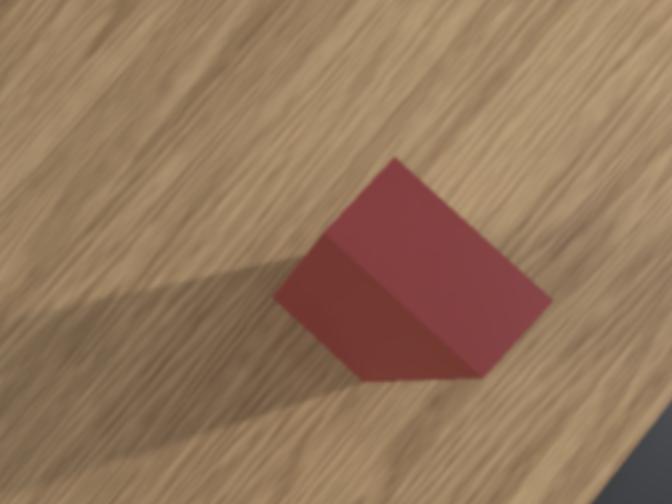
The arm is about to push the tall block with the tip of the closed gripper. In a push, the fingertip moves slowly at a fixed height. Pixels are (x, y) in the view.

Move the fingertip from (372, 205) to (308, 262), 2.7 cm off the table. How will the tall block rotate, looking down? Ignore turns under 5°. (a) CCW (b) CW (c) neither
a
